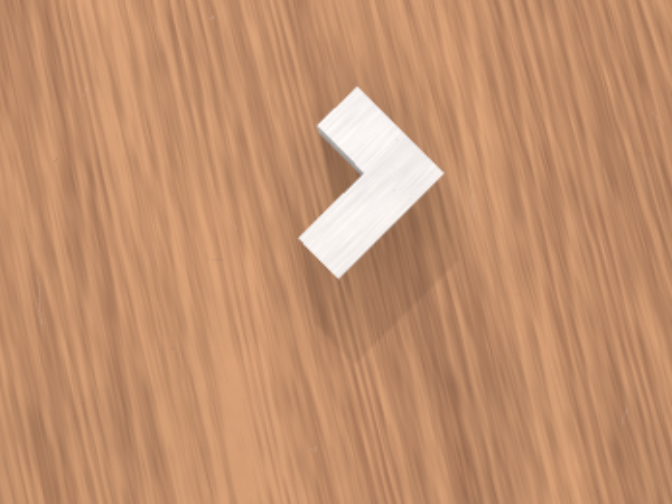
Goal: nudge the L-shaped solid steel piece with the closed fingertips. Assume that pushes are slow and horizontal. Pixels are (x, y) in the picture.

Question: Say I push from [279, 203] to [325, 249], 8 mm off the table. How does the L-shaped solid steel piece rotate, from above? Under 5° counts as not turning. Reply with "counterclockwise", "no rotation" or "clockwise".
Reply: counterclockwise
